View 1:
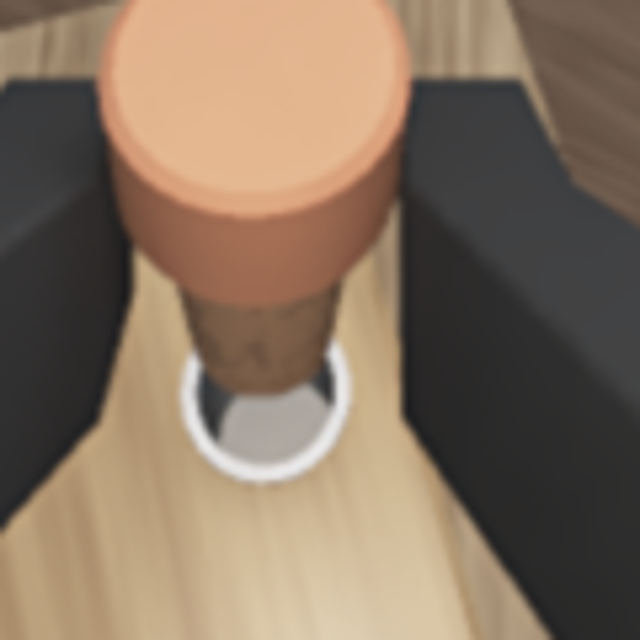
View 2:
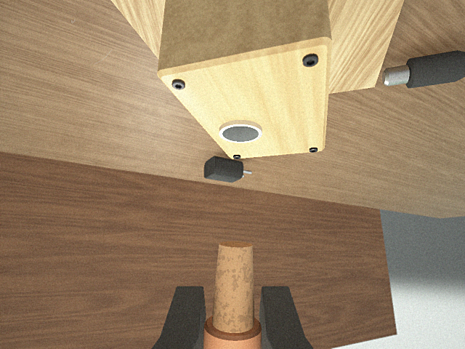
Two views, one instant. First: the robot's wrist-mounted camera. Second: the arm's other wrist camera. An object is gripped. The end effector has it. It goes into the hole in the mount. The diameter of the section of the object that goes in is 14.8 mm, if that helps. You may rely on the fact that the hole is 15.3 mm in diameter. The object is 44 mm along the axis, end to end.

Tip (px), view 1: (262, 325)
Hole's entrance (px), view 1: (266, 389)
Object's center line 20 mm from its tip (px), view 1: (259, 220)
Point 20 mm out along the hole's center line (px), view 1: (258, 358)
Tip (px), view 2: (235, 244)
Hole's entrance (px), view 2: (240, 134)
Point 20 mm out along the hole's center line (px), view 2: (240, 180)
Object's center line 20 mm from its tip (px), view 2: (233, 300)
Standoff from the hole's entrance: 44.7 mm
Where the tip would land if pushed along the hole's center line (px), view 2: (237, 132)
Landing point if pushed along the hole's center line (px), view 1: (279, 402)
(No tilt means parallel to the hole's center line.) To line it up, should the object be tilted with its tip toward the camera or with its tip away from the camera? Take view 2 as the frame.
Tilt it 12° with its tip away from the camera.
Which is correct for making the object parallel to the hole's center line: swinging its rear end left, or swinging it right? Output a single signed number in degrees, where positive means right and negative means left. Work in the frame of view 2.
1
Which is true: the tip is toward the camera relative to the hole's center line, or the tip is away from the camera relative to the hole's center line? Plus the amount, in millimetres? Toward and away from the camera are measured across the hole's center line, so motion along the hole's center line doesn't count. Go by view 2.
1.4 mm toward
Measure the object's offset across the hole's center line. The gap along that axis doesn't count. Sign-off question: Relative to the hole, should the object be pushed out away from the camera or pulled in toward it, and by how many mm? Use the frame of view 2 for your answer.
Out away from the camera, 1.4 mm
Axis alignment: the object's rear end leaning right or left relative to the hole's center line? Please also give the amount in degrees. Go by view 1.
1° right
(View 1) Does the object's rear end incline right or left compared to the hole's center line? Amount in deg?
1° right
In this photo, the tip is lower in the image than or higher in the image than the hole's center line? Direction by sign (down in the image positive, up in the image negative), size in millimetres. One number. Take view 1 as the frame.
1.3
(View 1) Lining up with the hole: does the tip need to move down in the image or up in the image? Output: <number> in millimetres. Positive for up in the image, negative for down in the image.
1.3
